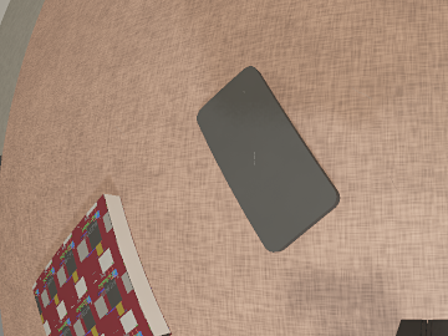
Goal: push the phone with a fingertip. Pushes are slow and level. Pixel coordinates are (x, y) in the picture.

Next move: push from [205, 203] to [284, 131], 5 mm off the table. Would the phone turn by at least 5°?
No
